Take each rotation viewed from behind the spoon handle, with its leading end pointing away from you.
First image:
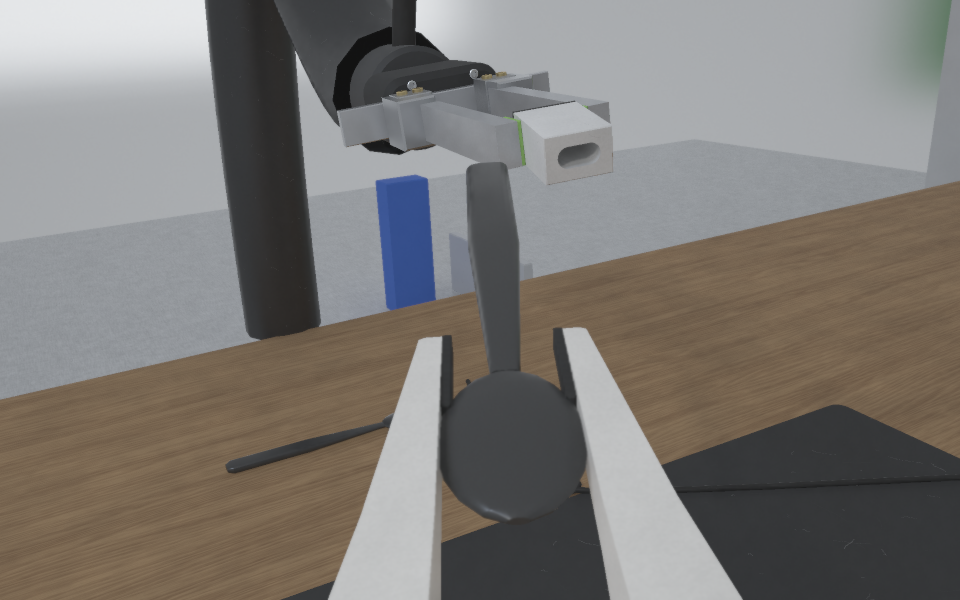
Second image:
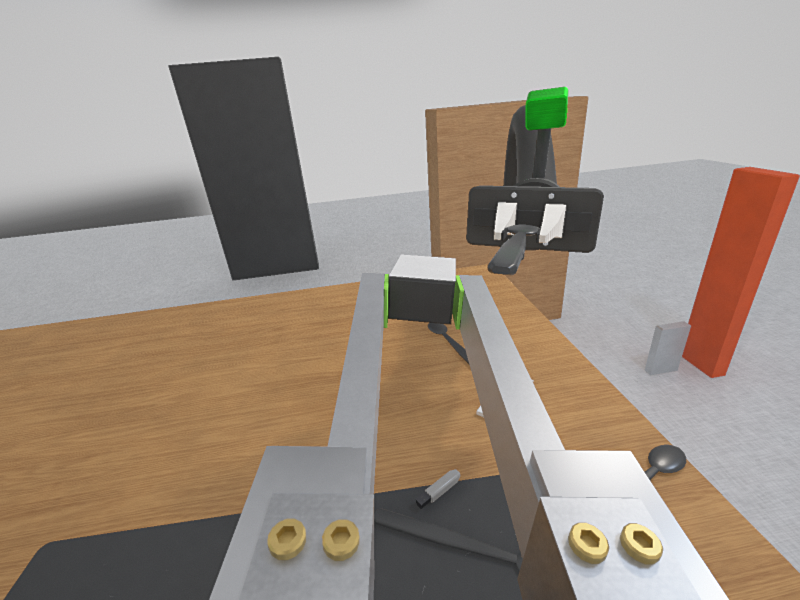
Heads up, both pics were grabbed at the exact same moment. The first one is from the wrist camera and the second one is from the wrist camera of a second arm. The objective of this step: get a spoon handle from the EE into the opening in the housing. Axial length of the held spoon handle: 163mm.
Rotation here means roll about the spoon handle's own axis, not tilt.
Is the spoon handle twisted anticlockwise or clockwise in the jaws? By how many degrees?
Anticlockwise, 1°
